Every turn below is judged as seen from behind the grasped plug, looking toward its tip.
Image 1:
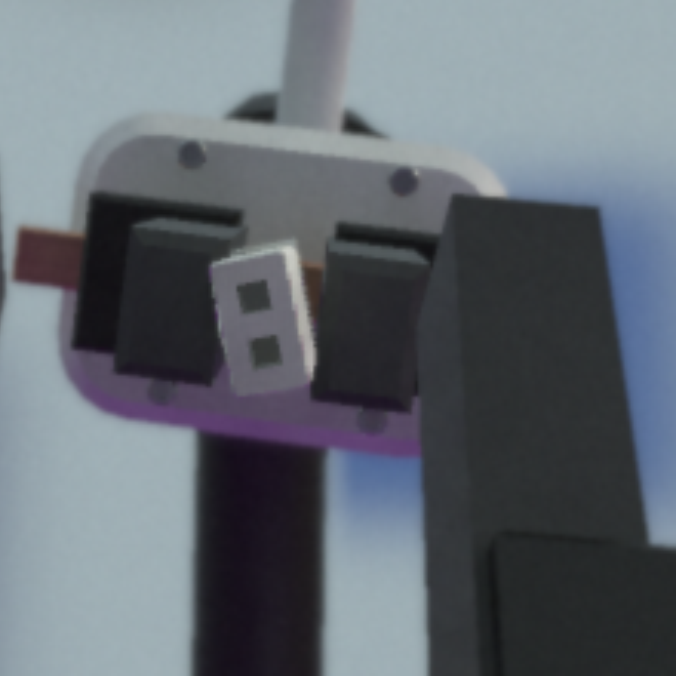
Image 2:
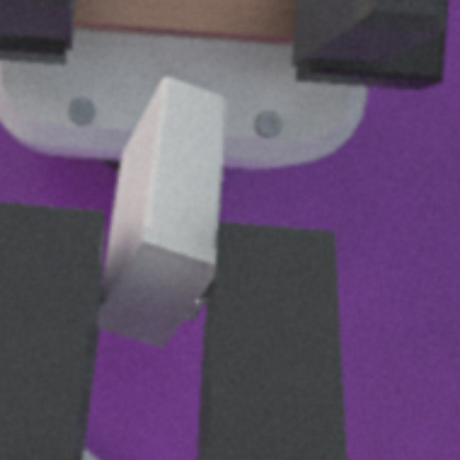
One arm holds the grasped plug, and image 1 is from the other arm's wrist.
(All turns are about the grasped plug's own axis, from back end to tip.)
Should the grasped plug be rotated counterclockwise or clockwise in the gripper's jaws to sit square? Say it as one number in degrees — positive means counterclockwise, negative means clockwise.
18
